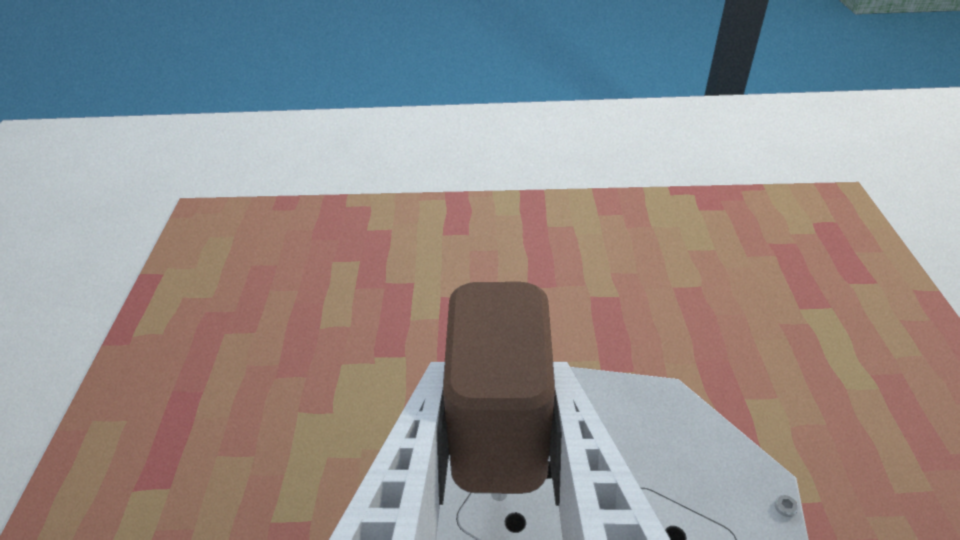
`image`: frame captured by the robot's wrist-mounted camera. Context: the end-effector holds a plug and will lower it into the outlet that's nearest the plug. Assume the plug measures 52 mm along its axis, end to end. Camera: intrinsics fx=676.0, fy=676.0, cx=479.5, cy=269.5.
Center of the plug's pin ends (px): (499, 462)
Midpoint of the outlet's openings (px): (531, 495)
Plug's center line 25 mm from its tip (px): (498, 407)
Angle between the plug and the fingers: 66 degrees
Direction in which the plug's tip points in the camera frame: [0.02, 0.74, 0.67]
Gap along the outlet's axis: 13 mm
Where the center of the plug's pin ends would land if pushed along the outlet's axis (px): (499, 486)
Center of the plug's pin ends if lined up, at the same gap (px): (533, 471)
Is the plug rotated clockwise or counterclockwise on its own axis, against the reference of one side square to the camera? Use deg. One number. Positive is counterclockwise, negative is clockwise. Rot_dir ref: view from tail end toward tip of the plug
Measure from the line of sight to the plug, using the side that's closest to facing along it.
0
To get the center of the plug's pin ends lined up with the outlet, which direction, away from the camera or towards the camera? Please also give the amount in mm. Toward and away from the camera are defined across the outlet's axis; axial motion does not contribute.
2 mm towards
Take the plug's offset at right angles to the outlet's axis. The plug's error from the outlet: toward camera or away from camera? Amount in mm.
Away from camera, 2 mm.
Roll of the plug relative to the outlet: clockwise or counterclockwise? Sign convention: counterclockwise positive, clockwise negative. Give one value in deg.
31
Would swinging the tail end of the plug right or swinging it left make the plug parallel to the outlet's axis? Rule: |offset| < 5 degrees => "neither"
neither
